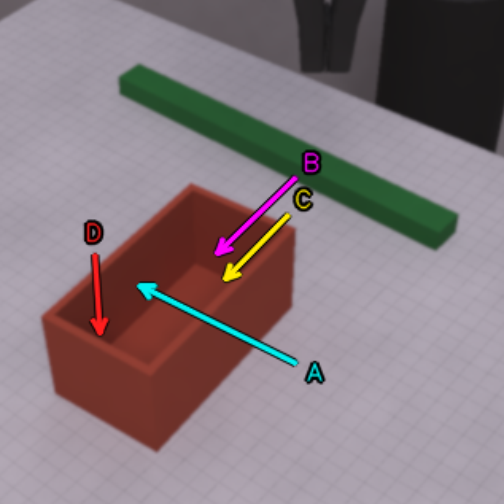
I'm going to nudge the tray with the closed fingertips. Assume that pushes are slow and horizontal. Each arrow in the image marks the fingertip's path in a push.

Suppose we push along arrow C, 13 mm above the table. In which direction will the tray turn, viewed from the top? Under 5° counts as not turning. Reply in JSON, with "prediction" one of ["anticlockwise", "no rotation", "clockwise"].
{"prediction": "no rotation"}
